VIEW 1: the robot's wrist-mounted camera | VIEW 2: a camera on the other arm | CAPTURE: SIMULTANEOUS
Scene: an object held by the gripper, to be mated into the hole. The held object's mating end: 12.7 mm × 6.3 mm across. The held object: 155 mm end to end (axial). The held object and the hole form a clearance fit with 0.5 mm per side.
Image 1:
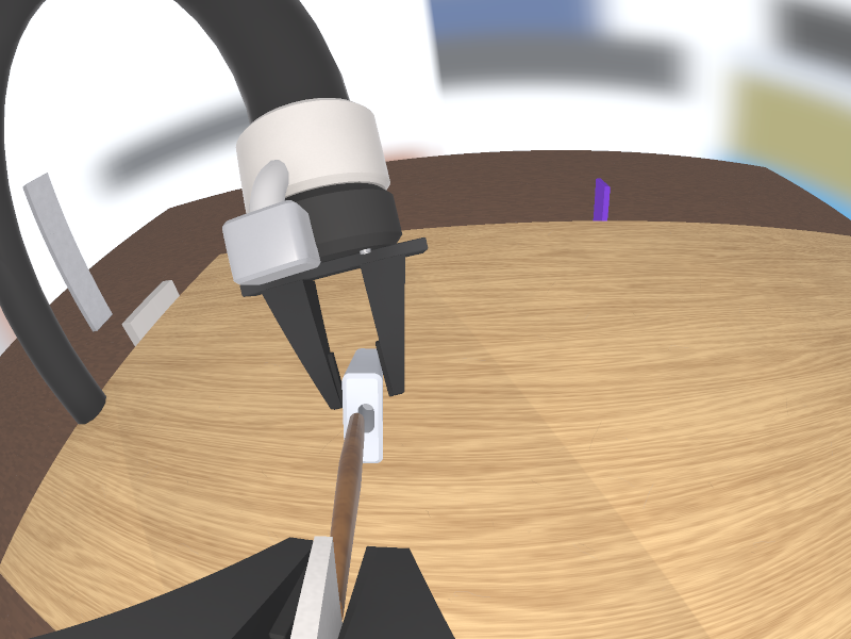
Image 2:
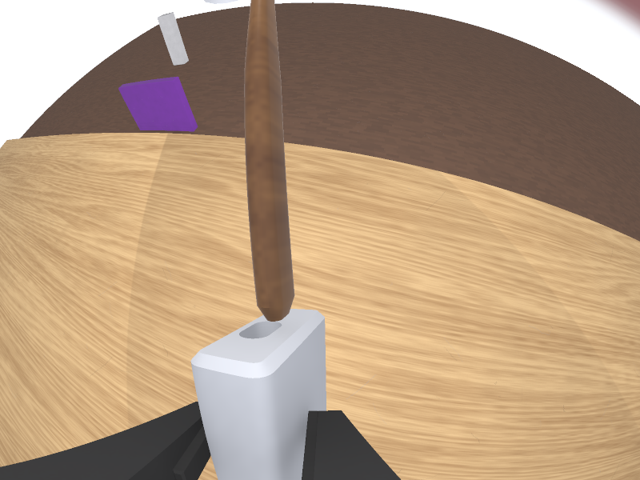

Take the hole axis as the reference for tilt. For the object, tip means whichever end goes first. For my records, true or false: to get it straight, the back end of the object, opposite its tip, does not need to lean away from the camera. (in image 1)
False
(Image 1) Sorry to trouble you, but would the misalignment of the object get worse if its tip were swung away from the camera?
Yes
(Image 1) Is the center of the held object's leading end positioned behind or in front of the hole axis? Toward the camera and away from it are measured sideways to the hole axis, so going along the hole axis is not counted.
behind
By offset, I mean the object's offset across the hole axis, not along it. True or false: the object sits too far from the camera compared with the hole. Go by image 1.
True
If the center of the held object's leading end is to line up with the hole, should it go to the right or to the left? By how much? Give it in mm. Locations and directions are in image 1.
right, 3.3 mm
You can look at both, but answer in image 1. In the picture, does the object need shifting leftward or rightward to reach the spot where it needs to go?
It needs shifting rightward.
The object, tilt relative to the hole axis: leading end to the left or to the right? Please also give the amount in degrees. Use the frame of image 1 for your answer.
left, 1°
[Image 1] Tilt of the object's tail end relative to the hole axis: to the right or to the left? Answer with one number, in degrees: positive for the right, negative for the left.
1
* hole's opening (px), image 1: (366, 418)
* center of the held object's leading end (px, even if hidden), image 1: (357, 424)
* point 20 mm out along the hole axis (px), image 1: (364, 434)
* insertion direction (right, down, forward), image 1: [-0.10, -0.07, 0.99]
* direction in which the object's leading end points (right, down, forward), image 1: [-0.12, 0.00, 0.99]
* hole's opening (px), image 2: (261, 329)
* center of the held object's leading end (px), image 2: (278, 316)
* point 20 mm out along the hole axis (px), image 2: (257, 244)
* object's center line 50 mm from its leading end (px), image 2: (264, 104)
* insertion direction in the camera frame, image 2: [0.02, 1.00, 0.02]
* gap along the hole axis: 3.0 mm
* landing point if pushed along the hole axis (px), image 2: (278, 328)
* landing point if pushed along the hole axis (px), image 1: (357, 422)
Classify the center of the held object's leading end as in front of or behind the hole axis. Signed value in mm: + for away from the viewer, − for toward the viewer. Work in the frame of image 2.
0.1
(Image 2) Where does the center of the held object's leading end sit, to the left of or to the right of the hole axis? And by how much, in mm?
right, 4.2 mm
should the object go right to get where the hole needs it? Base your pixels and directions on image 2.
no
